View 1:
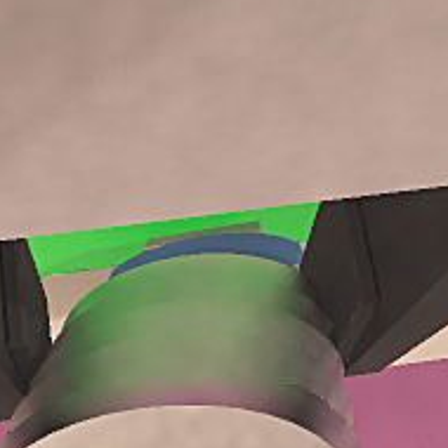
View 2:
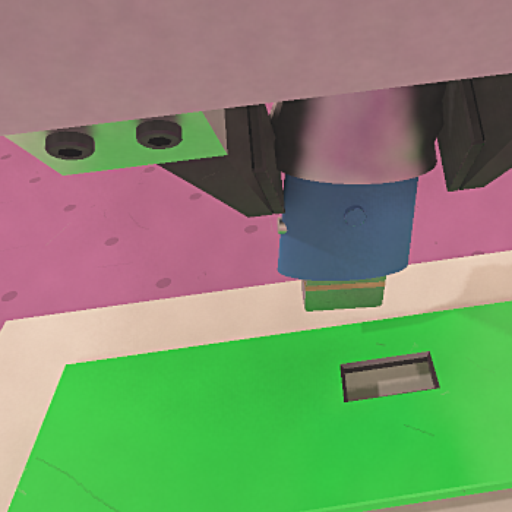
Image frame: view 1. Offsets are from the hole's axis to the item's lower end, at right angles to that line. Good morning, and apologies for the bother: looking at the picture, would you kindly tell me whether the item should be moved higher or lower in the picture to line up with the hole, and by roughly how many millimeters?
Higher, by 12.7 mm
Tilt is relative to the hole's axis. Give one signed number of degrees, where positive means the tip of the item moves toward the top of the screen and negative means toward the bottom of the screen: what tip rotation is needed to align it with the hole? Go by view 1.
-2
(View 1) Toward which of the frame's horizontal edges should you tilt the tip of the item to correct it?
Toward the bottom edge
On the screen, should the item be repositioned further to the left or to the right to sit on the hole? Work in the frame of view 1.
It should be repositioned further to the left.
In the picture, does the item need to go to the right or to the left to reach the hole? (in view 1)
It needs to go to the left.
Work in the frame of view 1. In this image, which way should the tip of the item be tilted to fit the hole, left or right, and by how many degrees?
Left, 10 degrees
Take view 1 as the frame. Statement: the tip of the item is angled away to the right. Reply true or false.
true
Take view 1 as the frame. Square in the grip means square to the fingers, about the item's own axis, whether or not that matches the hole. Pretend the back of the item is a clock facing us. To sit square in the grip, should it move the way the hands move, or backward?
It should move the way the hands move, 5°.
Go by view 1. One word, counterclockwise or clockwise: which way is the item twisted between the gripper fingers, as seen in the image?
counterclockwise
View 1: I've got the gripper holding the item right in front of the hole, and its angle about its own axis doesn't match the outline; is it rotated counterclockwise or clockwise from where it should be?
It's rotated 4° counterclockwise from where it should be.
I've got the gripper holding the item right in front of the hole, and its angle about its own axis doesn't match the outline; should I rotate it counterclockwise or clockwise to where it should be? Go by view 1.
Rotate it 4° clockwise.
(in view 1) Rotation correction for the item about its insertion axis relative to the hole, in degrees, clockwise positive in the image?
+4
